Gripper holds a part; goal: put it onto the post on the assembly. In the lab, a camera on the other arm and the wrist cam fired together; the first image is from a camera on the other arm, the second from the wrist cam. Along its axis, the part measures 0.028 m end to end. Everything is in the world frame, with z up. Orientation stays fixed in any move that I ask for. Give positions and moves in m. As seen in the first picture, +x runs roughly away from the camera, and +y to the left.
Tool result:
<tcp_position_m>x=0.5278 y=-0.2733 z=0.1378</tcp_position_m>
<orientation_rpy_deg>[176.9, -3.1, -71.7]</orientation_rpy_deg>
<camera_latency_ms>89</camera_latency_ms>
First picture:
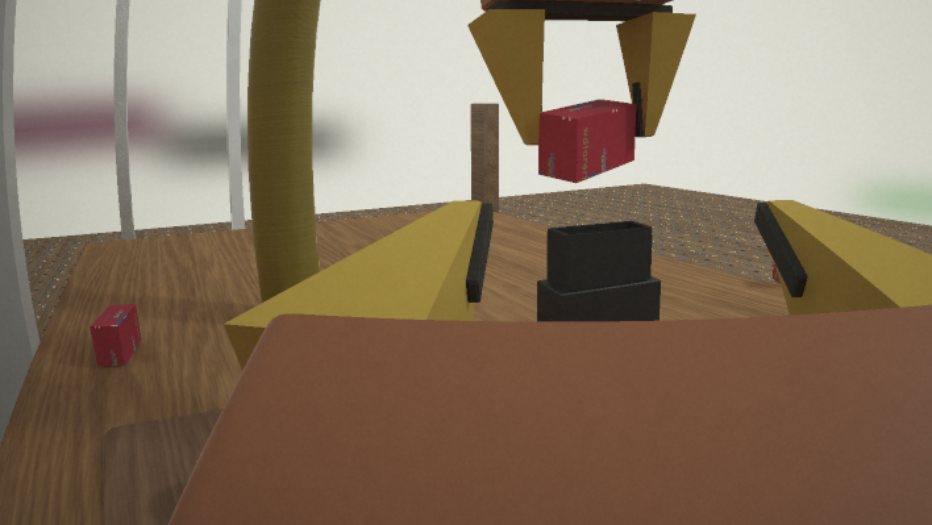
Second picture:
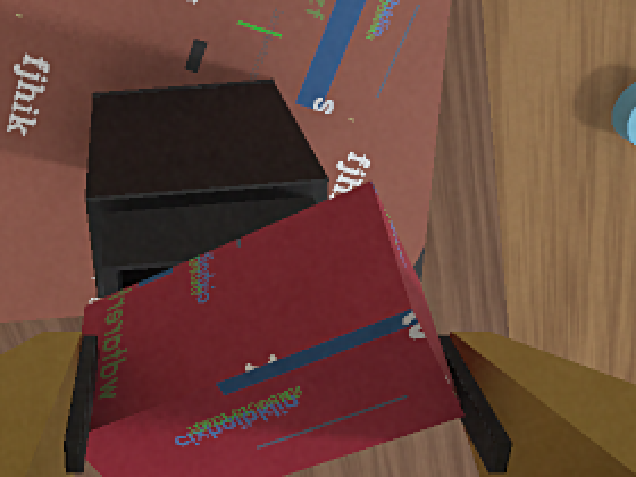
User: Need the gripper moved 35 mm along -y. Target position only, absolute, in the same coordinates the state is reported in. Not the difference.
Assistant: x=0.5278 y=-0.3083 z=0.1378
